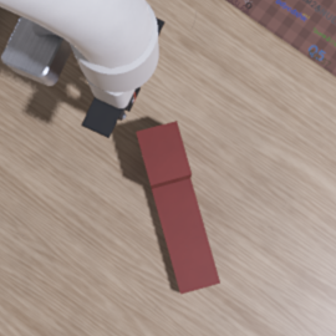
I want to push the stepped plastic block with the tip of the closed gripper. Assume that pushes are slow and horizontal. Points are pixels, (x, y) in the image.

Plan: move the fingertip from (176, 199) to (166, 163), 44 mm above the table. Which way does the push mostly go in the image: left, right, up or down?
up

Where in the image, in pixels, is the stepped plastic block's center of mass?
(172, 188)

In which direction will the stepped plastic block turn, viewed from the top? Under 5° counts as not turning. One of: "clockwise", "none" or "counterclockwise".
none
